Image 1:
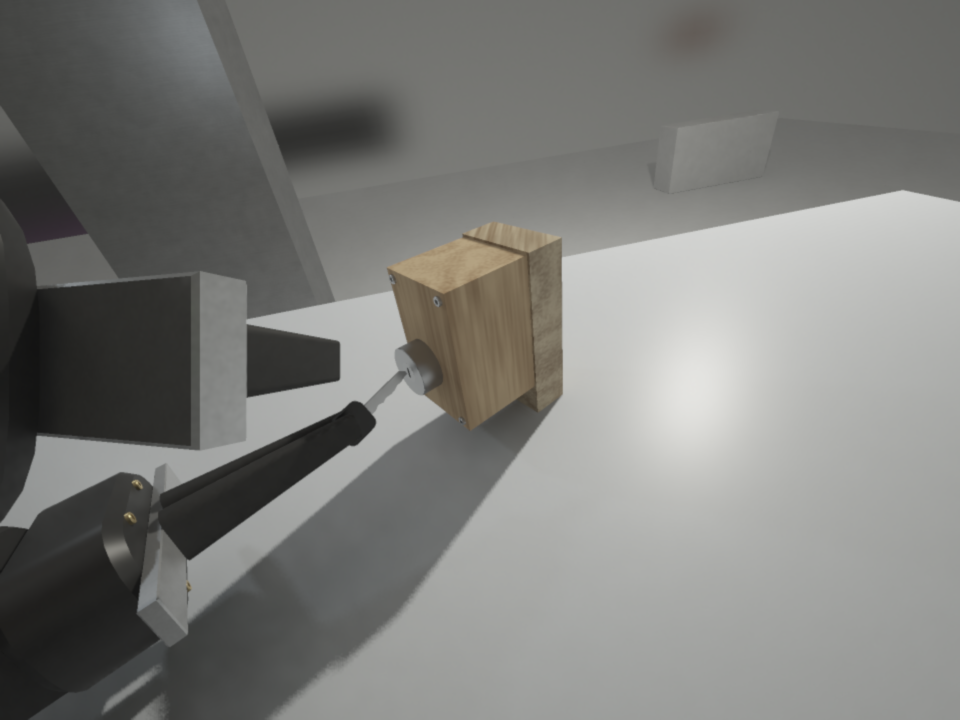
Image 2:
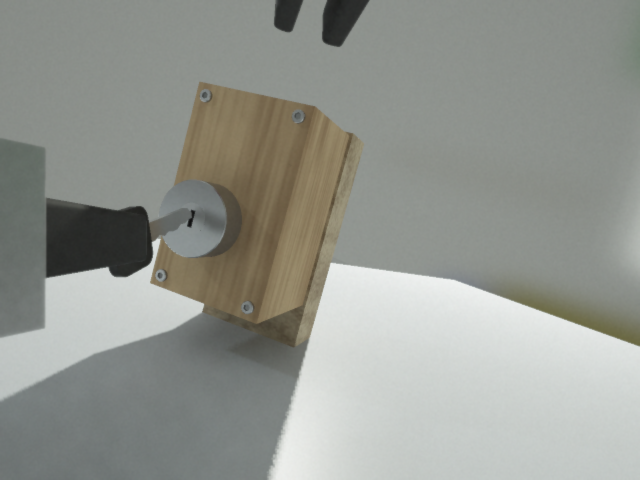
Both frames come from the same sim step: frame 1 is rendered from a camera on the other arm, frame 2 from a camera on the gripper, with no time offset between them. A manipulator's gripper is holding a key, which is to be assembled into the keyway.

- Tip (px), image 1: (405, 372)
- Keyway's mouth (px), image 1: (408, 372)
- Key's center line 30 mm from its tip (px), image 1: (368, 408)
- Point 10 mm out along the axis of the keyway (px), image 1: (394, 380)
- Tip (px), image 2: (189, 215)
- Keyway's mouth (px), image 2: (191, 218)
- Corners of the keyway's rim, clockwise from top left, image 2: (191, 209), (195, 210), (191, 227), (186, 226)
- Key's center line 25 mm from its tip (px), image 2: (156, 229)
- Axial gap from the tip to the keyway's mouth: 2.0 mm
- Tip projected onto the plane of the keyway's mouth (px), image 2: (192, 215)
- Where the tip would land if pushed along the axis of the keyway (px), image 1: (408, 370)
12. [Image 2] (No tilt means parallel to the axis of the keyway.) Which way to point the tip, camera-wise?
Toward the camera.
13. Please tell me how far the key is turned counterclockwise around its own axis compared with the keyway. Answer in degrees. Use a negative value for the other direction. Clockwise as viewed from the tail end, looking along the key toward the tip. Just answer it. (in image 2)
16
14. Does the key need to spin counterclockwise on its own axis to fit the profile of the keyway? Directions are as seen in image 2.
No
